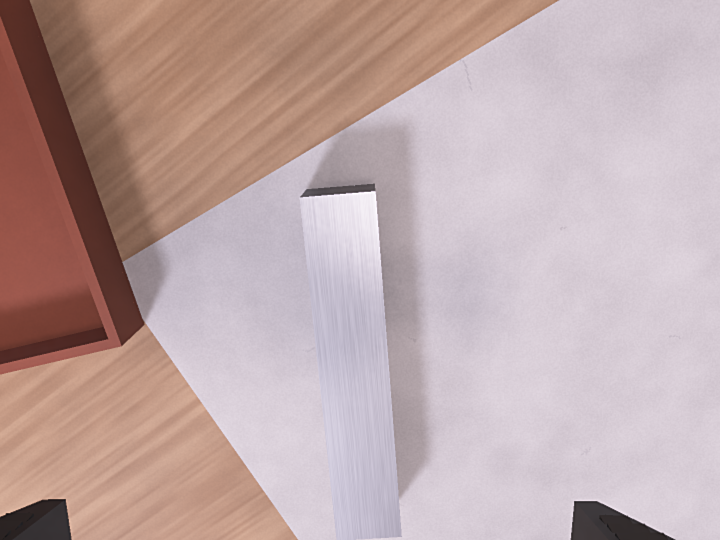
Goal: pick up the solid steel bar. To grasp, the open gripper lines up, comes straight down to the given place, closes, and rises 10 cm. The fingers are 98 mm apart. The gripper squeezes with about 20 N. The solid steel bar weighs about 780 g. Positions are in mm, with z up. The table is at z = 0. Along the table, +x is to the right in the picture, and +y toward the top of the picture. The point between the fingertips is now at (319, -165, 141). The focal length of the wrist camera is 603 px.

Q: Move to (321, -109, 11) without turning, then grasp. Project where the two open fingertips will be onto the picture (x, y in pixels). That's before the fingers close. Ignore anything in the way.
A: (220, 183) and (477, 182)

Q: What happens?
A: It swings in the fingers, since they grip too far from its center of mass.
